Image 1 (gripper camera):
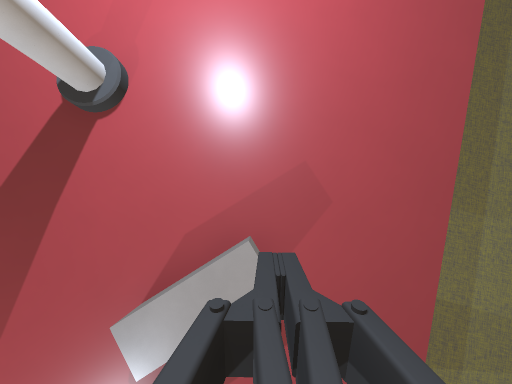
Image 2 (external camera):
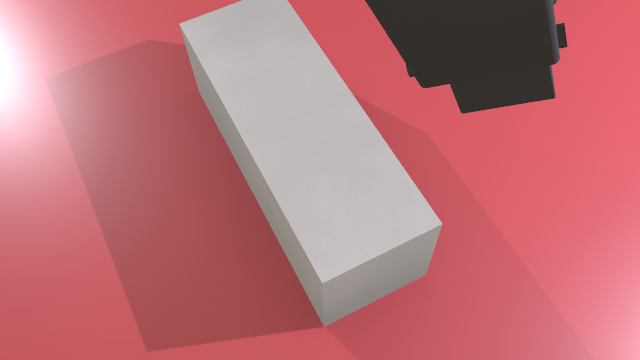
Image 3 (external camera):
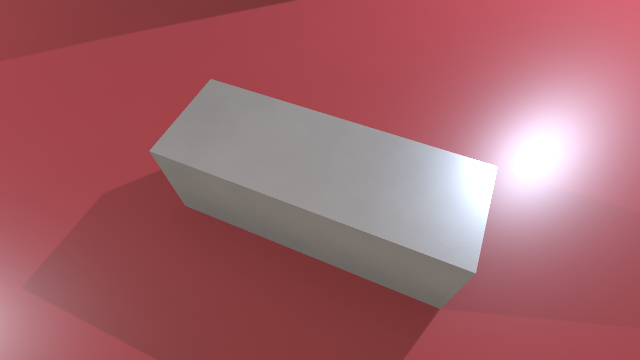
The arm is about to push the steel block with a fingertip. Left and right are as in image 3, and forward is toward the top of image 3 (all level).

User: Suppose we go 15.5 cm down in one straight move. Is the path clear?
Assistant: No
